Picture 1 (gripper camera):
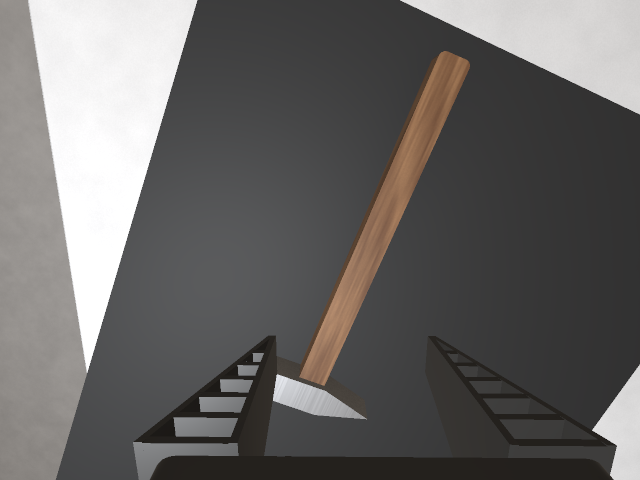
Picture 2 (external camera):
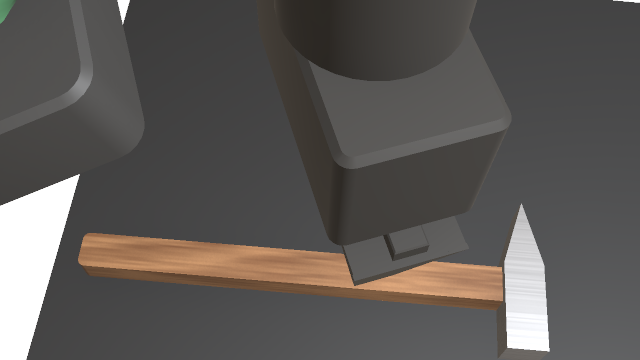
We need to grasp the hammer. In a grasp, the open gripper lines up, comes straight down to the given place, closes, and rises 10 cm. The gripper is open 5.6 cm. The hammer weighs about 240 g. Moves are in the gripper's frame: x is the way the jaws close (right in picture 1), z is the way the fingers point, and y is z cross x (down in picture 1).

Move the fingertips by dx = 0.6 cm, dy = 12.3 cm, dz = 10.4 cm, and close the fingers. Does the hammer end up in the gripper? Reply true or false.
false

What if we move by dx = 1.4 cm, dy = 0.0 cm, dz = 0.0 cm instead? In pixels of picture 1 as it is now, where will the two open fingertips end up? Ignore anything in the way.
(313, 353) and (463, 354)

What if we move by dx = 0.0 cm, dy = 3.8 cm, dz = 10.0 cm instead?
(296, 321) and (382, 321)
